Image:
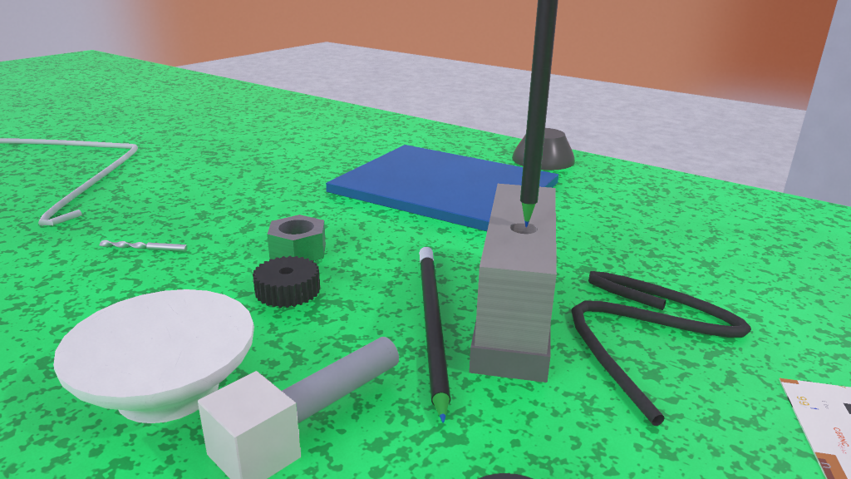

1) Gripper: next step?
It's lined up and straight, so push it straight in.
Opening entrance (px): (523, 228)
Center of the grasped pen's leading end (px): (526, 226)
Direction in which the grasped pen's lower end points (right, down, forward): [-0.02, 0.90, 0.44]
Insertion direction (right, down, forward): [-0.02, 0.90, 0.44]
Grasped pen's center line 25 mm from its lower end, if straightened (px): (531, 176)
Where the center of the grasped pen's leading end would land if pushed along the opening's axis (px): (526, 227)
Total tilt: 0°
